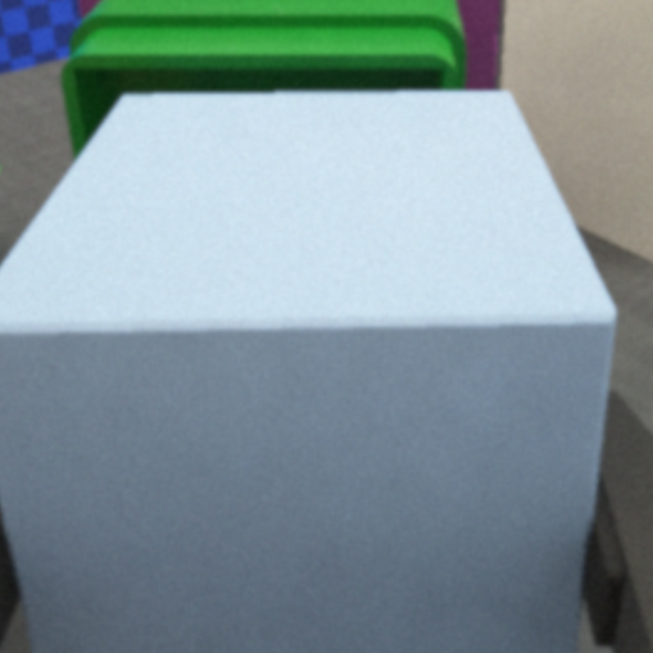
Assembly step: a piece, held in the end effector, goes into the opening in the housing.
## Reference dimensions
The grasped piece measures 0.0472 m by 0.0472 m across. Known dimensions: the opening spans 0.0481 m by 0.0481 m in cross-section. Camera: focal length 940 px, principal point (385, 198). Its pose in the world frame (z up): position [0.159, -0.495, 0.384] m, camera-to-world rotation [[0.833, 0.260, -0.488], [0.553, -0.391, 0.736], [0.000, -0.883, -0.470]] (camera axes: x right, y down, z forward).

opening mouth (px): (268, 228)
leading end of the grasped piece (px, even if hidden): (323, 260)
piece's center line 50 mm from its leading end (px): (305, 537)
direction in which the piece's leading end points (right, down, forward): [-0.03, -0.41, 0.91]
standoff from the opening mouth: 8.4 mm
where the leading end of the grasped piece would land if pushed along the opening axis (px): (326, 229)
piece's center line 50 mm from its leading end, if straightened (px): (289, 564)
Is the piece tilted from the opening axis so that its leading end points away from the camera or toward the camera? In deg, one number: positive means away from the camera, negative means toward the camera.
4
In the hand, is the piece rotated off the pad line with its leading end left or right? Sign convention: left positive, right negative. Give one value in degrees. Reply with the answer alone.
2
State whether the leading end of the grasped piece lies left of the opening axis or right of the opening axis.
right
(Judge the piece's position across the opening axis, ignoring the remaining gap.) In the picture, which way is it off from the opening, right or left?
right
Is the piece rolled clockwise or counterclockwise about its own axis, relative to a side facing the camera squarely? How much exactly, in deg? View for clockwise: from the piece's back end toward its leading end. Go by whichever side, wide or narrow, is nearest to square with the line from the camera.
counterclockwise, 5°
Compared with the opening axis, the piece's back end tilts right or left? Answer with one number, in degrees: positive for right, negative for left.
1
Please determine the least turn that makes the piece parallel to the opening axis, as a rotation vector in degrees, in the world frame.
[3, 2, -2]
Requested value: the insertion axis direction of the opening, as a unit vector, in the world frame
[-0.55, 0.83, 0.00]
